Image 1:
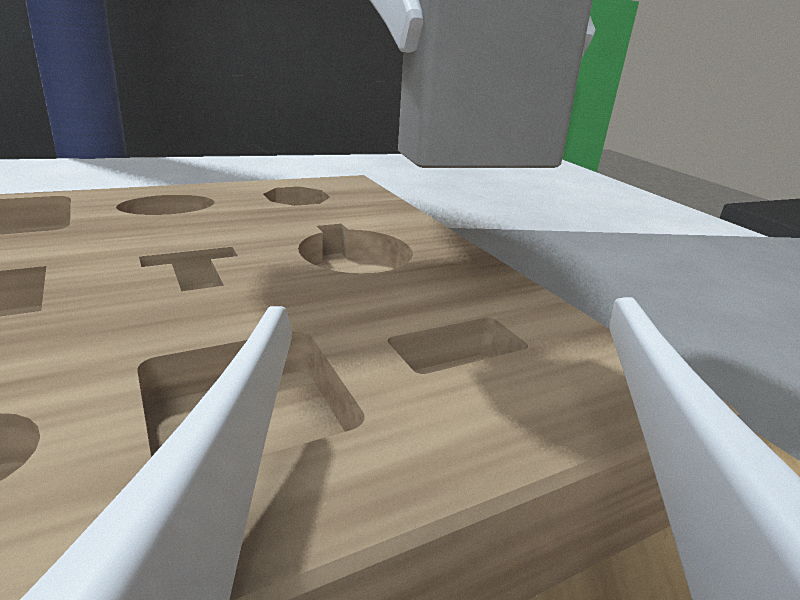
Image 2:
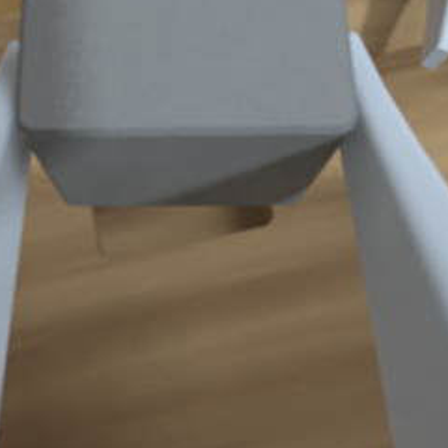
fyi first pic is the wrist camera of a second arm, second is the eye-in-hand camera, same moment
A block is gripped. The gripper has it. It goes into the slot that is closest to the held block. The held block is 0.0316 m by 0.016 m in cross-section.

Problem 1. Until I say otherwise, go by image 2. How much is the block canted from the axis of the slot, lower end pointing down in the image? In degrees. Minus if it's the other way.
-1

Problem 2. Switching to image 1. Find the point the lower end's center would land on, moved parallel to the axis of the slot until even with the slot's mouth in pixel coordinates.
(452, 337)

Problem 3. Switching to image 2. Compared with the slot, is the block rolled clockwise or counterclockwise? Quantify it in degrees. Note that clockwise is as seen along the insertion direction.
Clockwise, 12 degrees

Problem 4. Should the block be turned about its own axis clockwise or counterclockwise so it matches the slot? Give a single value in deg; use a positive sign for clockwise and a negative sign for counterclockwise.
-12

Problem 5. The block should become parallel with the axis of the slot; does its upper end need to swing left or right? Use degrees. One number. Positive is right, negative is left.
-1

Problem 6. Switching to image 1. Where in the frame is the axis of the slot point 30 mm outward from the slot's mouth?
(476, 226)

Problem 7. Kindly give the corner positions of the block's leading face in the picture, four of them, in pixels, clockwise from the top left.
(399, 152), (526, 152), (560, 167), (419, 168)

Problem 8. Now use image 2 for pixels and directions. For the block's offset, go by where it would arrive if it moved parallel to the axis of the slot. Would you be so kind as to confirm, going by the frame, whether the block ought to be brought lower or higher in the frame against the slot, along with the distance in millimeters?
Higher, 2.6 mm

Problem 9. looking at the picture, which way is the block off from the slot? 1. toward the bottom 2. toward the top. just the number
1

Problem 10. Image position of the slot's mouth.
(178, 198)

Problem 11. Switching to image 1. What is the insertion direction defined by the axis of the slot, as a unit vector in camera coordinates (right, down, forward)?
[-0.08, 0.88, 0.46]

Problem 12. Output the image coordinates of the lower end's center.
(478, 159)

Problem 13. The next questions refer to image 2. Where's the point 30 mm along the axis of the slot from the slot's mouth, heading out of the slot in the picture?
(176, 155)

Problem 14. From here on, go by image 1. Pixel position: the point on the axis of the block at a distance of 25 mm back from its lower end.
(494, 26)

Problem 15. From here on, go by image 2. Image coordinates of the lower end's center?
(179, 146)

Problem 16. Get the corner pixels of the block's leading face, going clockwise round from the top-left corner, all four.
(68, 95), (290, 92), (299, 201), (65, 202)

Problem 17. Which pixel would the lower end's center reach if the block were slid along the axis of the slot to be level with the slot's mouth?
(181, 212)

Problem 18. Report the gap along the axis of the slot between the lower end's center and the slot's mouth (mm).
43.8 mm

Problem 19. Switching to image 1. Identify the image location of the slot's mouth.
(458, 343)
